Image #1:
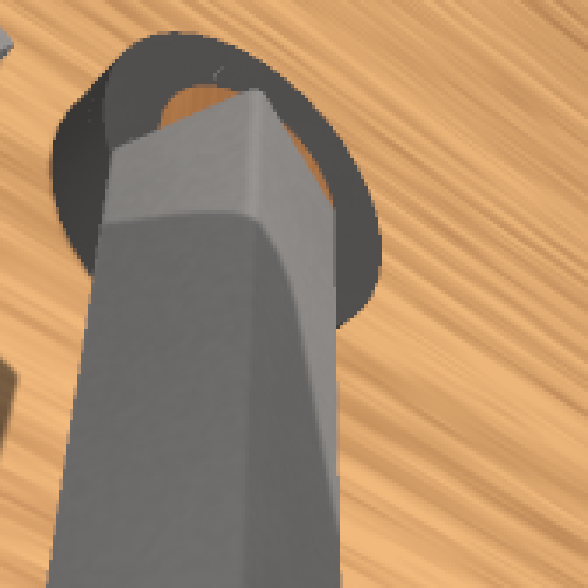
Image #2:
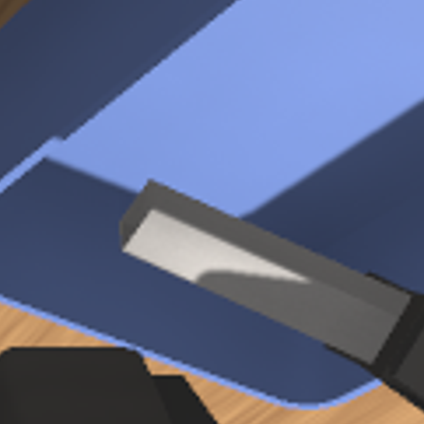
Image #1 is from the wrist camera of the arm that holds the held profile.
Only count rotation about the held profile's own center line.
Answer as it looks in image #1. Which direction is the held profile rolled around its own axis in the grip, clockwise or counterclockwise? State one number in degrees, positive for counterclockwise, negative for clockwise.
25
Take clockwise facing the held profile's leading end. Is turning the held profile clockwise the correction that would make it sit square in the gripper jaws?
No
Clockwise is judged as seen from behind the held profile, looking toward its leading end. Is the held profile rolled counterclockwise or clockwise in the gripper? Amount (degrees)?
Counterclockwise, 25°
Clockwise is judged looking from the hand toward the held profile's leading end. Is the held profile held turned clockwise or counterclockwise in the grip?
Counterclockwise
